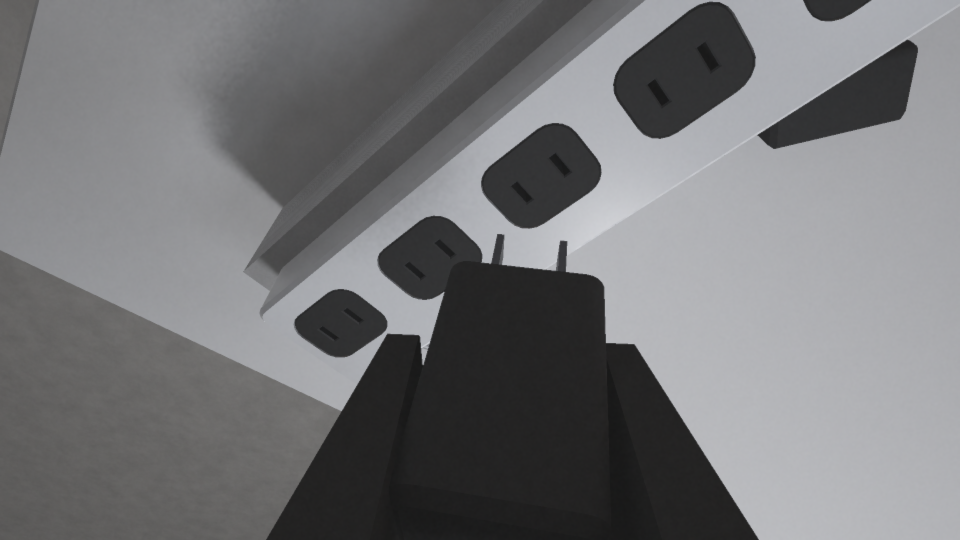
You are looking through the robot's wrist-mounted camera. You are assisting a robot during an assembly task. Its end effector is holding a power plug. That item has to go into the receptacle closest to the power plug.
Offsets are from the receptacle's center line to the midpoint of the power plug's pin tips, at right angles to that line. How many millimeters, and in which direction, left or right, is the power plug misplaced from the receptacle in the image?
4.4 mm, left
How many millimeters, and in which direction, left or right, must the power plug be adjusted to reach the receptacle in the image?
4.4 mm, right
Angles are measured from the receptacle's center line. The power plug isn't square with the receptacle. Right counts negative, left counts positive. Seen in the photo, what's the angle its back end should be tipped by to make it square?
-8.9°
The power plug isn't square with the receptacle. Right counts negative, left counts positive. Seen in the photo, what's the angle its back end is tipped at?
8.9°
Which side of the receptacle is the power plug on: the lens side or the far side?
the lens side
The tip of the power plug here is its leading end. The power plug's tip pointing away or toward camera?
toward
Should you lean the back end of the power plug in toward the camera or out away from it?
toward
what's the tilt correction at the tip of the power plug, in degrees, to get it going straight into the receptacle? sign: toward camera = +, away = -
-3.9°
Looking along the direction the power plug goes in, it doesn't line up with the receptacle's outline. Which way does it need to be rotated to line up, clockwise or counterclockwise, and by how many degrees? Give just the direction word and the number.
counterclockwise 42.0
